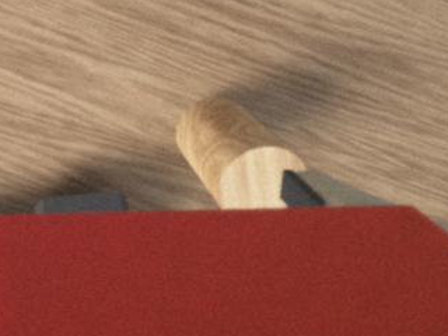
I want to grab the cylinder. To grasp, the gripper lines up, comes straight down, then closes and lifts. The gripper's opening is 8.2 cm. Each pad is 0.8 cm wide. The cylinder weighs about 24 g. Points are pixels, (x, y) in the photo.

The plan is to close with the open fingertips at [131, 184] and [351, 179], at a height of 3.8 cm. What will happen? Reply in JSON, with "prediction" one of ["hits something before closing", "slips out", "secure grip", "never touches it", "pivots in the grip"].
{"prediction": "secure grip"}
